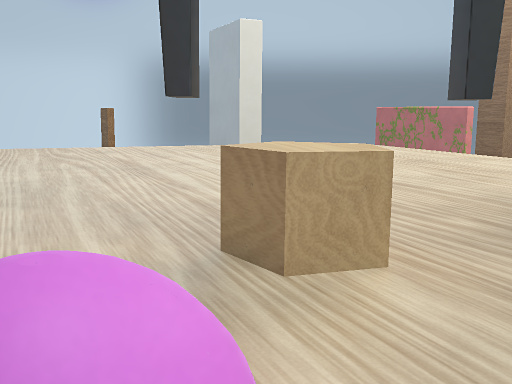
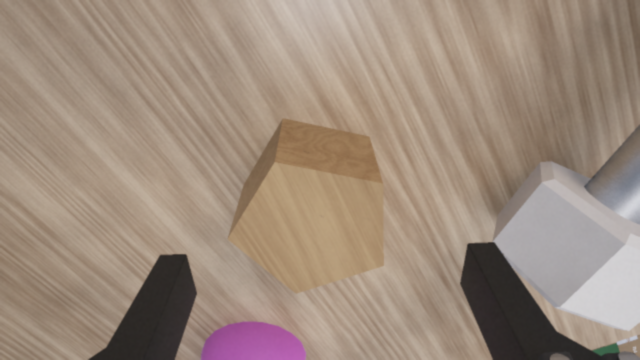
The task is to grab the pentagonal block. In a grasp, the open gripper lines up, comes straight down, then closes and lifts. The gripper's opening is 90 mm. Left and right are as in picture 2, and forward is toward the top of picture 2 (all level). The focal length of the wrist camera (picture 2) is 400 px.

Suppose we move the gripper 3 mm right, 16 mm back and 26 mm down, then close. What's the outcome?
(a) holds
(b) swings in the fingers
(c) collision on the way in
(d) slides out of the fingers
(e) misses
a

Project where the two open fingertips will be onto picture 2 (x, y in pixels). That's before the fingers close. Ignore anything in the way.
(222, 258) and (443, 250)

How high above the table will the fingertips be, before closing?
30 mm

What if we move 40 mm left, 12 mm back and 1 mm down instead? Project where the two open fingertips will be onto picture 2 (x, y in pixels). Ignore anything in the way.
(84, 300) and (341, 291)

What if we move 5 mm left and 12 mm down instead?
(186, 250) and (437, 241)
